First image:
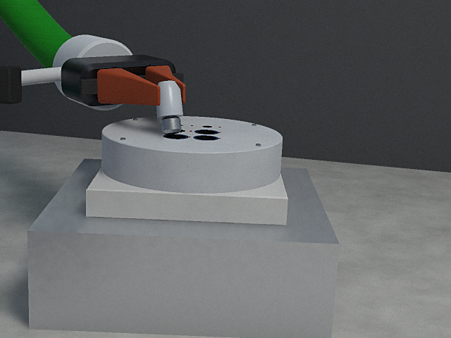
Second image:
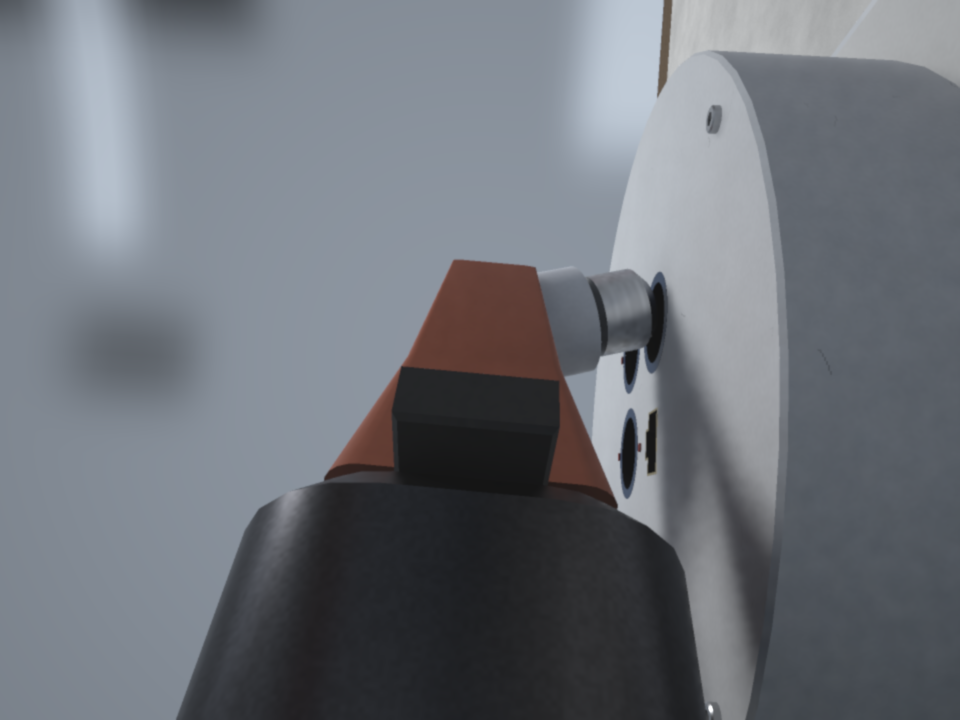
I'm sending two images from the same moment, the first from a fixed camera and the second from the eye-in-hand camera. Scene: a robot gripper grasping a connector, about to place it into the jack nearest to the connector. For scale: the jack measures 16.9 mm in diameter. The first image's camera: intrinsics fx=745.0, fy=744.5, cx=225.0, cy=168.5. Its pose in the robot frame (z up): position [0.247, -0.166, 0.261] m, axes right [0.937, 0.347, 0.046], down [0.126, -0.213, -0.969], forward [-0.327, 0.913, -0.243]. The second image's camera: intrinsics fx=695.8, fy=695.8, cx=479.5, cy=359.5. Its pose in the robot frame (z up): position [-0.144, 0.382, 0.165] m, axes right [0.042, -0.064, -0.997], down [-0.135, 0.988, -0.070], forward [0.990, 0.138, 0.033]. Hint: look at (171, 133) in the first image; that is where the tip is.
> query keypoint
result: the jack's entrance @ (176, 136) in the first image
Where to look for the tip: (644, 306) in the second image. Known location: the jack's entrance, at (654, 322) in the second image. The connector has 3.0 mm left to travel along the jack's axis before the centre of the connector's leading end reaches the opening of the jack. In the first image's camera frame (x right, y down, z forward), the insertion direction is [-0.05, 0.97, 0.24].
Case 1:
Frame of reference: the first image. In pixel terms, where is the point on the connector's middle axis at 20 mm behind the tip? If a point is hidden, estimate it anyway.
(169, 109)

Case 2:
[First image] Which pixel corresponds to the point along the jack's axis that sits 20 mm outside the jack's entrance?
(176, 112)

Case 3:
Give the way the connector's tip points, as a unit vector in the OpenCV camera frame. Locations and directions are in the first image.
[0.11, 0.99, -0.06]

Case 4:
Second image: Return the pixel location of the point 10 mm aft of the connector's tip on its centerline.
(598, 315)

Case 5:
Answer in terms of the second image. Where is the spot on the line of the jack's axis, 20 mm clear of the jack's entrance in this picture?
(558, 316)

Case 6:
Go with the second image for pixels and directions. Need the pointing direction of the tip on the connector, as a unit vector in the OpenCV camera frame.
[0.96, -0.20, 0.18]

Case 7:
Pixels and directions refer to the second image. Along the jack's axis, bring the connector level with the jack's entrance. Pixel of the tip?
(658, 307)

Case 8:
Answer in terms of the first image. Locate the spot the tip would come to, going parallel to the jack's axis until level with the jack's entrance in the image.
(171, 136)

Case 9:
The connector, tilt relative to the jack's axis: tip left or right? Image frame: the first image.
right

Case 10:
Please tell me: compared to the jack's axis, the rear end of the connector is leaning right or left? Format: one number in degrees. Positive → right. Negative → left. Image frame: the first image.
-7

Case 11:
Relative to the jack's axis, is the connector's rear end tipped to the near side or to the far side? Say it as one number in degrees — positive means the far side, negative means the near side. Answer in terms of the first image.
+18

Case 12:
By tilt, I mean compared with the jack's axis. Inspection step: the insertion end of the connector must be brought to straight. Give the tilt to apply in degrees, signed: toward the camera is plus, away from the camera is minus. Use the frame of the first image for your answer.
-18°

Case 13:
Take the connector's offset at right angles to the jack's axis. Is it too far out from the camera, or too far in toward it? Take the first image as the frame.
Too far in toward the camera, 2.1 mm.

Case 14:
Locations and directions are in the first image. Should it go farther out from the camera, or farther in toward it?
Farther out from the camera, 2.1 mm.

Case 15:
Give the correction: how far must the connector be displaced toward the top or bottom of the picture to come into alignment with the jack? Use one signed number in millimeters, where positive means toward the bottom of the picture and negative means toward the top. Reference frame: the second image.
+3.2 mm

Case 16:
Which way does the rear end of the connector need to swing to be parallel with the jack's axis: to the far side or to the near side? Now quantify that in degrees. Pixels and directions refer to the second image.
14° to the far side
